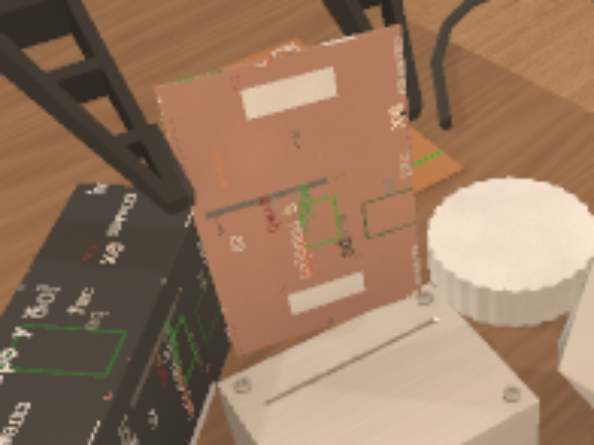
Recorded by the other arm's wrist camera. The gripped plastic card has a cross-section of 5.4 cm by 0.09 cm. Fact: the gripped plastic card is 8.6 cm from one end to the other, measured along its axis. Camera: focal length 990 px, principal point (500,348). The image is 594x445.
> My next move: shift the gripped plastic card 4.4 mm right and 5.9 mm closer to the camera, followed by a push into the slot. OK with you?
No. Turn the gripped plastic card 9.2 degrees counterclockwise, as seen from its upper end. Then make that move, and slide it straight in.

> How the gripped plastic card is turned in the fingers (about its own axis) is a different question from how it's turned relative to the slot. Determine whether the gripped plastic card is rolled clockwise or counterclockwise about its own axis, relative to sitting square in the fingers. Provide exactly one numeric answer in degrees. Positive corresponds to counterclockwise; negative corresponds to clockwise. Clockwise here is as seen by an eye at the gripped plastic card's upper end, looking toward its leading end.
-9.2

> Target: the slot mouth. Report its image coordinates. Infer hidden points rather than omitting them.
(353,358)

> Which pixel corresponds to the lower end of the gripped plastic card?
(331,323)

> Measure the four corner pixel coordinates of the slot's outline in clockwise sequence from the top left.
(266,399), (431,318), (434,321), (269,402)

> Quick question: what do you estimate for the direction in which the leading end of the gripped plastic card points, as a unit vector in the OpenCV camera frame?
[-0.01, 0.64, 0.77]

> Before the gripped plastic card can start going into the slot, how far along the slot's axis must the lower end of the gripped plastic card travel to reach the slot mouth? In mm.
9.4 mm

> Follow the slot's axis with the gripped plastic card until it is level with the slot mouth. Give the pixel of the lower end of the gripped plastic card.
(335,346)

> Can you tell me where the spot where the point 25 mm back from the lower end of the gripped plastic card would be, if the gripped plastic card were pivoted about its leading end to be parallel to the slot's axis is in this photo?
(319,257)
